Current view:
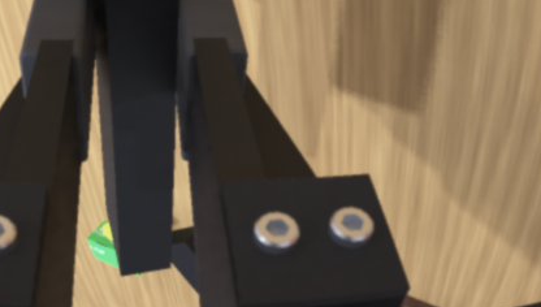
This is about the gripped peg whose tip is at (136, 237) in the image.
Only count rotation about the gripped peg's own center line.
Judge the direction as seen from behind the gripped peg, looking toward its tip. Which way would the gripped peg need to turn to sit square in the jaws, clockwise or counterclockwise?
Clockwise
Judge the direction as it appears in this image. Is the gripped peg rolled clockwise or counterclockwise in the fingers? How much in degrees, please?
Counterclockwise, 11°
